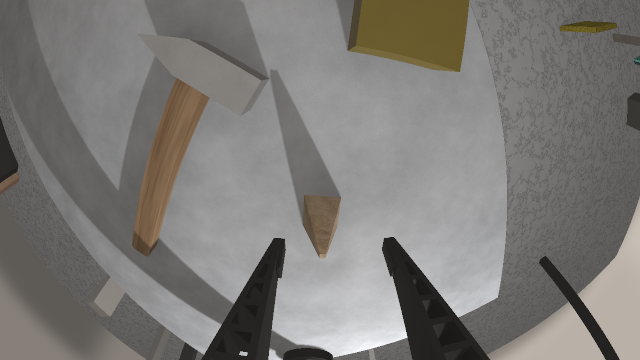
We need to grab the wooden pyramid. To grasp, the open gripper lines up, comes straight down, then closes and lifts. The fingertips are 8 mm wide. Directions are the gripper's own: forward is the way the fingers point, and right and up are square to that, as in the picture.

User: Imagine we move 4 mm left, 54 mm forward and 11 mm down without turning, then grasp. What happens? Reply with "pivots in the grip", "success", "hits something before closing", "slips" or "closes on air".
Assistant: closes on air

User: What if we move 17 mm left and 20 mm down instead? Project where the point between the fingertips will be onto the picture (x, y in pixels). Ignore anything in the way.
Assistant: [304, 269]

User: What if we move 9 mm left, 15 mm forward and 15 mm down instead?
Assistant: [317, 246]
